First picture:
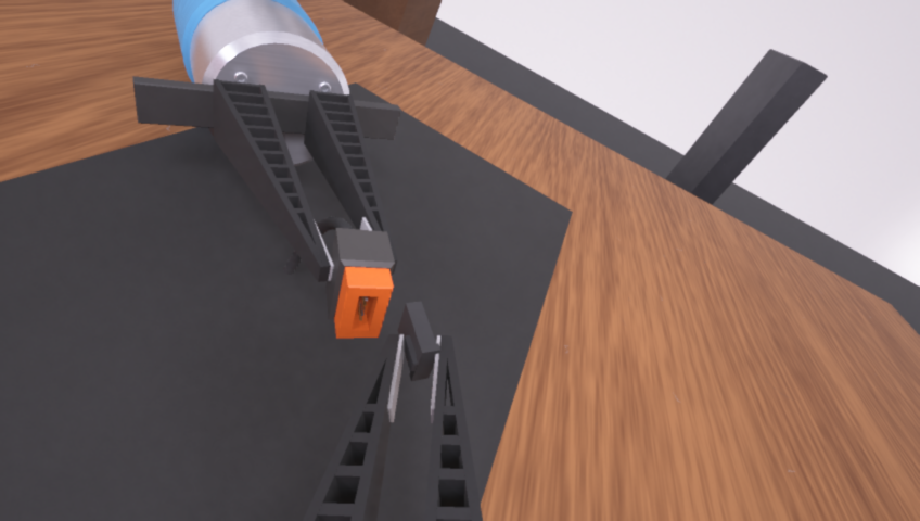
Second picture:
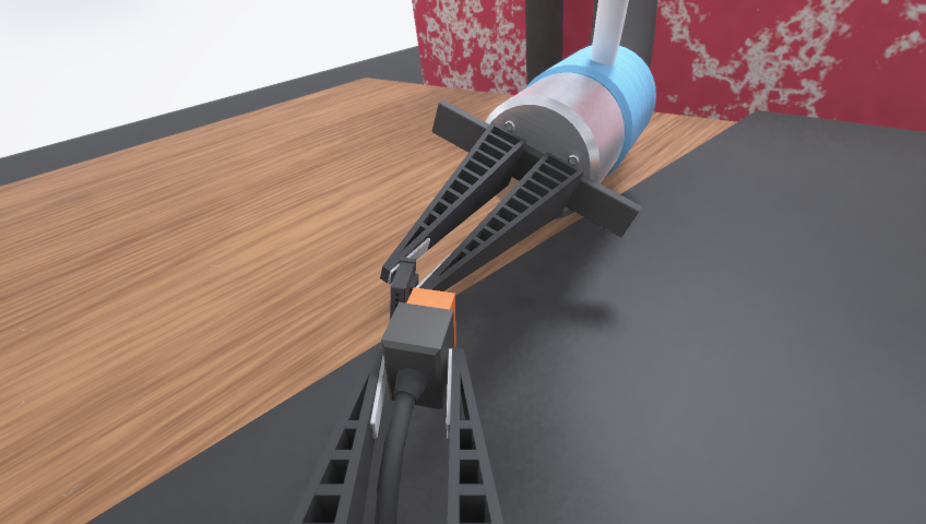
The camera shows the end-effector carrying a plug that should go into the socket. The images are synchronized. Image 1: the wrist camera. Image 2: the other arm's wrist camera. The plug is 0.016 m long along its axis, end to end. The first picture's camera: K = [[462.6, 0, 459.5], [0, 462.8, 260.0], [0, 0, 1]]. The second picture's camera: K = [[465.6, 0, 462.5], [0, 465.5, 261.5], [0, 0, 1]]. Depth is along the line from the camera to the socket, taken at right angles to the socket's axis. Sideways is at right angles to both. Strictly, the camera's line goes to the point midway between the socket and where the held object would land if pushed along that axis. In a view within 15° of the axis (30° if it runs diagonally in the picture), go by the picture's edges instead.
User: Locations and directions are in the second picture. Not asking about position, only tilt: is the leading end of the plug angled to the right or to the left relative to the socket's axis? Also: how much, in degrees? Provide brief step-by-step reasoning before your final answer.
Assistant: Leading end at (397, 305)
10 mm back along its center line: (403, 287)
If it were straight, that would be at (407, 284)
The difference has a component of 2.1 px to the left
At about 3.14 px/mm, that's 2.1 / 3.14 = 0.7 mm
Its tail end leans asin(0.7 / 10) = 4° that way, so its leading end points to the right
Final answer: right, 4°
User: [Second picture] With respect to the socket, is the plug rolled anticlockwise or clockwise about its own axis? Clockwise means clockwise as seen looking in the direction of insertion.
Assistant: anticlockwise
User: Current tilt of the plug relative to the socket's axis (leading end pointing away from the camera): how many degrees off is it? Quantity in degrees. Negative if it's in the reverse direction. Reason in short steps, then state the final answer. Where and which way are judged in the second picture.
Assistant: Leading end at (397, 305)
10 mm back along its center line: (403, 287)
If it were straight, that would be at (407, 284)
The difference has a component of 3.3 px further from the camera
At about 2.27 px/mm, that's 3.3 / 2.27 = 1.5 mm
Its tail end leans asin(1.5 / 10) = 9° that way, so its leading end points nearer to the camera
Final answer: -9
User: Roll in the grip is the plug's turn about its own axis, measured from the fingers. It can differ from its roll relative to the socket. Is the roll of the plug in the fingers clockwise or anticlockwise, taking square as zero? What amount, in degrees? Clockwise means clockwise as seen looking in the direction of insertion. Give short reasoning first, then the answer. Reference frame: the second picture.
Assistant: Across its leading end, its midline runs from (389, 304) to (404, 306)
Square in the fingers, that would run from (390, 302) to (404, 308)
So it's rolled about 16° clockwise
Final answer: clockwise, 16°
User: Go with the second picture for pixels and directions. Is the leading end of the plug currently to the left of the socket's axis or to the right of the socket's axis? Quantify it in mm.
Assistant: left, 11.9 mm
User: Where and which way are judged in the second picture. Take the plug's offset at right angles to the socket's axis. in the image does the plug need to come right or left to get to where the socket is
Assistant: right
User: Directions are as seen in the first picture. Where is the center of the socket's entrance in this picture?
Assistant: (364, 314)
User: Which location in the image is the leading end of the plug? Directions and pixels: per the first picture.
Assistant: (408, 315)
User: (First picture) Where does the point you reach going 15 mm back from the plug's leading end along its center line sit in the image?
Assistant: (424, 361)
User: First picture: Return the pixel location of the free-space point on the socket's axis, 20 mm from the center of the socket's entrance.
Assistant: (373, 374)
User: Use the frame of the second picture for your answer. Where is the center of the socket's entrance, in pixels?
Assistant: (436, 316)
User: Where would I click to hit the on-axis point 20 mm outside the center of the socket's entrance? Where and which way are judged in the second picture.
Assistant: (451, 275)
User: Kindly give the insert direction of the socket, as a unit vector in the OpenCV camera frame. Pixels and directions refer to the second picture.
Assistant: [-0.21, 0.59, -0.78]
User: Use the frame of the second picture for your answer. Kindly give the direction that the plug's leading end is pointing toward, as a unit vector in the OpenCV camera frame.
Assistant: [-0.10, 0.50, -0.86]
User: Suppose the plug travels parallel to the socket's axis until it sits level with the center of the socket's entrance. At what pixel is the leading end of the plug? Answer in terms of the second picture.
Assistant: (396, 308)
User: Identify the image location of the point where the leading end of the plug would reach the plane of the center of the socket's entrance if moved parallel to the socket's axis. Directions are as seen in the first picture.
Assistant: (408, 312)
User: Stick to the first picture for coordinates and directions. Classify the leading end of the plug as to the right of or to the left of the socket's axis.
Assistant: right
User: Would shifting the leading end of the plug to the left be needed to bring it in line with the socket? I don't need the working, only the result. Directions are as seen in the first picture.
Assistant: yes
